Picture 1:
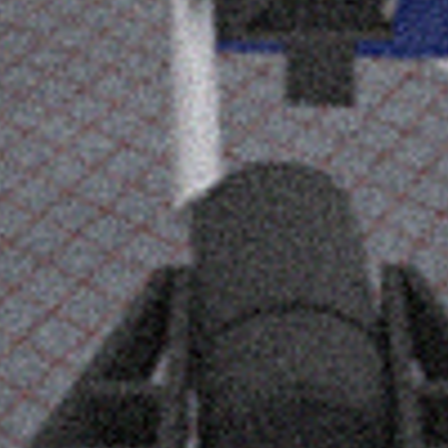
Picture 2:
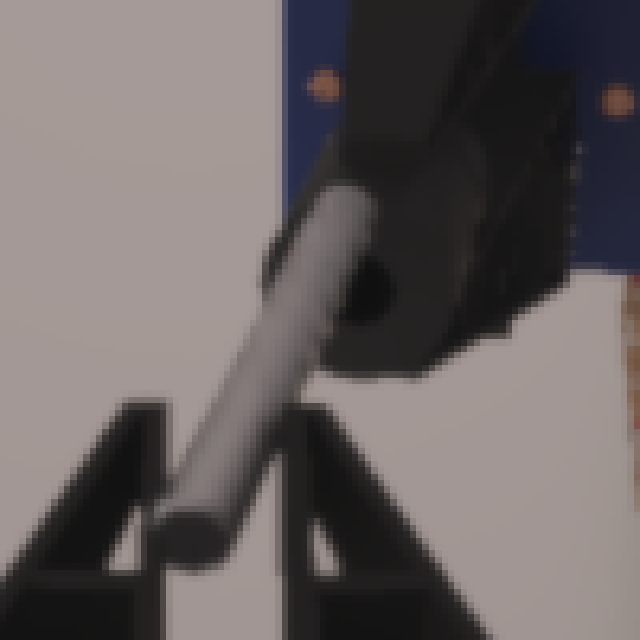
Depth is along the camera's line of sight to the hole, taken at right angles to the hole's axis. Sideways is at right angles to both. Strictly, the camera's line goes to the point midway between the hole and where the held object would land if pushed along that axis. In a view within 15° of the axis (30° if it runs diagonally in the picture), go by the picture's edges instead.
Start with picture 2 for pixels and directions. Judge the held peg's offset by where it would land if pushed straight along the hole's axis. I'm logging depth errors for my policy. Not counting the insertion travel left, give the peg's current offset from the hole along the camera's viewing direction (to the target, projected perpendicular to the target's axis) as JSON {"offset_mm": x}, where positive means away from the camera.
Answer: {"offset_mm": -8.0}

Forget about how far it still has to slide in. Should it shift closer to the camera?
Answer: No

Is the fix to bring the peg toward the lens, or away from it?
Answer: Away from the lens, 8.0 mm.

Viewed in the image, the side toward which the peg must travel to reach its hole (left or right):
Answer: Right
